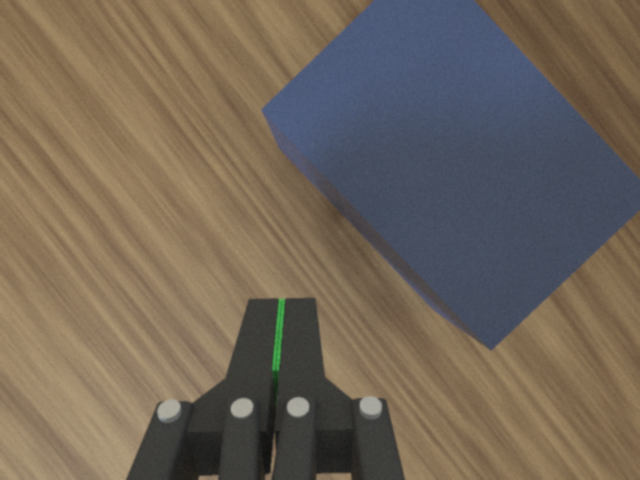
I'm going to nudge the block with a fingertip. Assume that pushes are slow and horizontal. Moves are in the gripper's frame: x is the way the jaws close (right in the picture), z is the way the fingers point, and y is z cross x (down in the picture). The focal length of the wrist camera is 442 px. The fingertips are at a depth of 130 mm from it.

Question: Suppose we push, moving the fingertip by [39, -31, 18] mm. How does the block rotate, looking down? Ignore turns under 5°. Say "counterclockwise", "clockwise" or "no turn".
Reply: no turn

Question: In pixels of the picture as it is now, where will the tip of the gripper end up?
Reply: [415, 194]

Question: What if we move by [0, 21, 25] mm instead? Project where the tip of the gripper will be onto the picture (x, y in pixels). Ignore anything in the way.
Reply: [290, 314]
